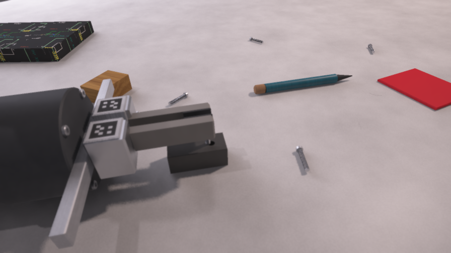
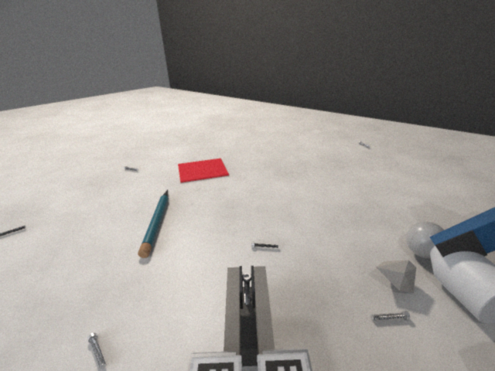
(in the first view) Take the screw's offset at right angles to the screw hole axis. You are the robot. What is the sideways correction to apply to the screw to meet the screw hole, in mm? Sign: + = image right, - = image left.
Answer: +2.0 mm
